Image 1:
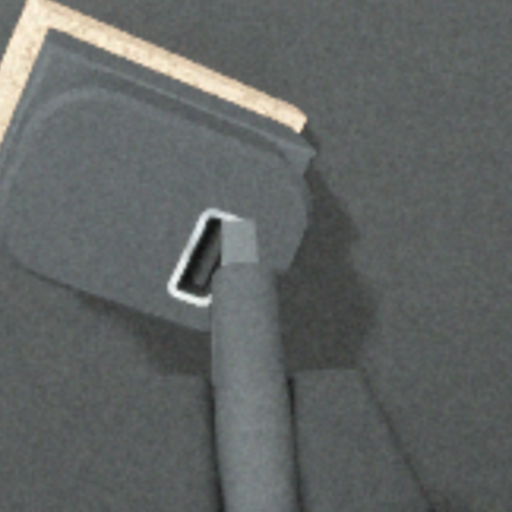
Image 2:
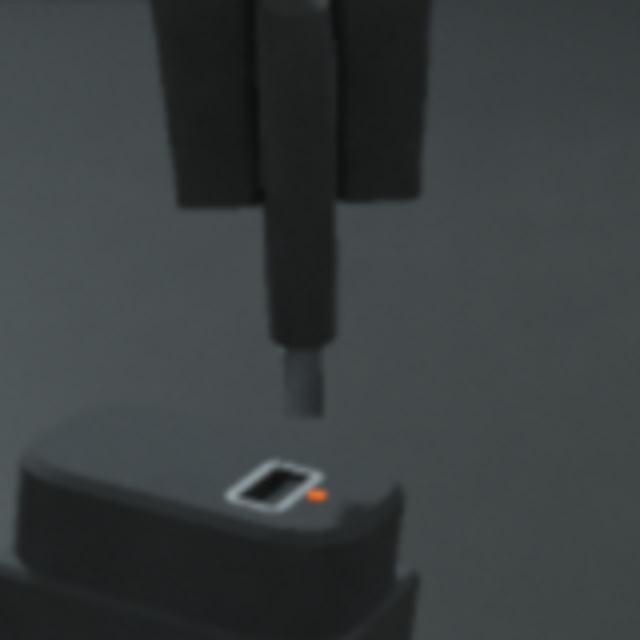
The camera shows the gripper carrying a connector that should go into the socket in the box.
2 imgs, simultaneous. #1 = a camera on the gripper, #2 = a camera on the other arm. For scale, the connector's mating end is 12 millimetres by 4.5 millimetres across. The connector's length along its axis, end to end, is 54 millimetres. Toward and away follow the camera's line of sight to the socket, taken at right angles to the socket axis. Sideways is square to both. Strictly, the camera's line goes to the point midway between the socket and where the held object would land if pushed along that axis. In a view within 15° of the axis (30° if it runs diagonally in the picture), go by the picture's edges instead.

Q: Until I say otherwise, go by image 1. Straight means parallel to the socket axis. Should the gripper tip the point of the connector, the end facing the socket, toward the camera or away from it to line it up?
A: Away from it

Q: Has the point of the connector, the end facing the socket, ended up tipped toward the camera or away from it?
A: Toward the camera

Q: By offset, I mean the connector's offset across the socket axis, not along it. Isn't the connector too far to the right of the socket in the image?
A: Yes

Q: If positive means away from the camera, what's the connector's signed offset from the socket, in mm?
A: -3.9 mm

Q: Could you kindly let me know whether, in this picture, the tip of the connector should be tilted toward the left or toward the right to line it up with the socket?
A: The tip should be tilted toward the left.

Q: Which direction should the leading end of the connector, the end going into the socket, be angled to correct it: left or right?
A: left

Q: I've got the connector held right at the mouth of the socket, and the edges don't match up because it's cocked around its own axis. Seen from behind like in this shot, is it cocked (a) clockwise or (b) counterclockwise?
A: b

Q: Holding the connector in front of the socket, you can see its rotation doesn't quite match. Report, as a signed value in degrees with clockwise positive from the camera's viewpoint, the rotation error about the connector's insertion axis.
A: -27 degrees
